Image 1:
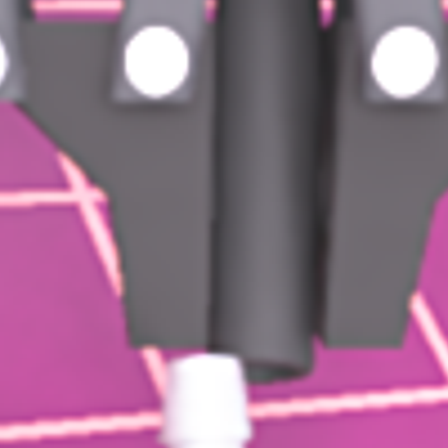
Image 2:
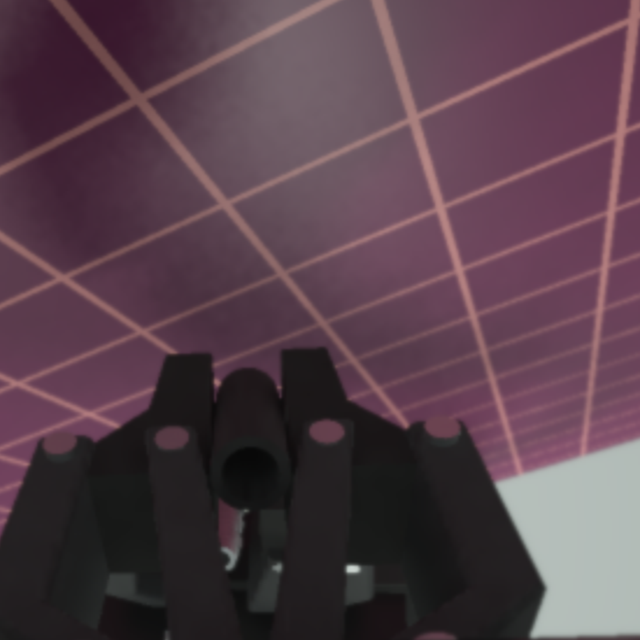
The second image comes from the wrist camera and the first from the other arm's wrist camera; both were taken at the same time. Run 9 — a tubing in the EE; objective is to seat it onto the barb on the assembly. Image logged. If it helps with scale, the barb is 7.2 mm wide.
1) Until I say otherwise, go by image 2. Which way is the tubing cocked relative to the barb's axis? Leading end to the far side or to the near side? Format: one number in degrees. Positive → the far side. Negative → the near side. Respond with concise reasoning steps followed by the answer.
If it were straight, the tubing would be seen about 25° from end-on
It's seen about 16° from end-on
Its tail end leans 25 - 16 = 9° to the near side, so its leading end points to the far side
Answer: 9
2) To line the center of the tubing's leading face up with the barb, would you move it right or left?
Left
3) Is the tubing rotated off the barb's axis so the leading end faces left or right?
Left
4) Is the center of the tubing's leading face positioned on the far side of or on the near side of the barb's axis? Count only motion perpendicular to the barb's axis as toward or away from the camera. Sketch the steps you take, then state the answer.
Image 2: leading end at [247, 397], barb at [220, 559]
Image 1: leading end at [259, 373], barb at [202, 361]
Let g be the gap along the axis, d the offset away from image 2's camera, and s the offset to the right in image 2
s ≈ 1.5 mm
In image 2 it looks -27.0 mm out along the axis: 0.58 g + 0.81 d - 0.01 s = -27.0
In image 1 it looks -1.4 mm out along the axis: 1.0 g + 0.07 d + 0.01 s = -1.4
Solving: g = 1.0 mm, d = -34.0 mm
Answer: Near side
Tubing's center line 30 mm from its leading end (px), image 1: [266, 48]
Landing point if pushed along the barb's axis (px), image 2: [247, 395]
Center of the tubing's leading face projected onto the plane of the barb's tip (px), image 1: [260, 383]
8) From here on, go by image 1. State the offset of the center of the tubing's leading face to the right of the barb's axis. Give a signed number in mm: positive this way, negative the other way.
4.8
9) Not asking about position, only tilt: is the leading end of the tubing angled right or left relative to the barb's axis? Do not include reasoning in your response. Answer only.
Left
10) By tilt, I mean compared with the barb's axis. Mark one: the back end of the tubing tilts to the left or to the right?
right
